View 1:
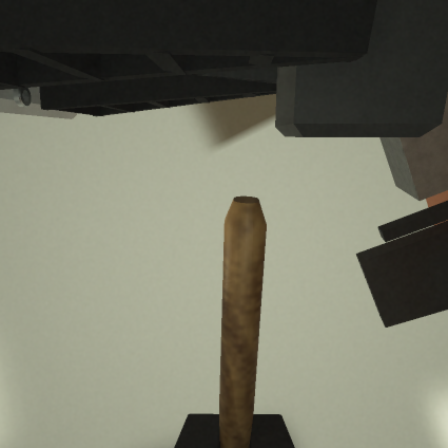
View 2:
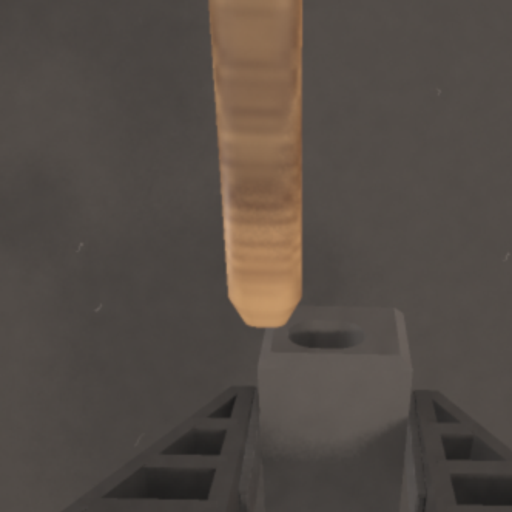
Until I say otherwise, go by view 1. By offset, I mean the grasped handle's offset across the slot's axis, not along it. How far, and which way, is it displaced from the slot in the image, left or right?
14.8 mm left

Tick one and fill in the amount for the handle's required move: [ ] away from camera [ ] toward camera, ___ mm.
Away from camera, 11.3 mm

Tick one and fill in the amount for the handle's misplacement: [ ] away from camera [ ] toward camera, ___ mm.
Toward camera, 11.3 mm

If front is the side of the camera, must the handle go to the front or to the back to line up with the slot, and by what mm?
To the back, 11.3 mm.

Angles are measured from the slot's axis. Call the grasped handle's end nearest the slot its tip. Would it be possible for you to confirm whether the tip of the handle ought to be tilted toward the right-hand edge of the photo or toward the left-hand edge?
It ought to be tilted toward the left-hand edge.

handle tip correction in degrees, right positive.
-2
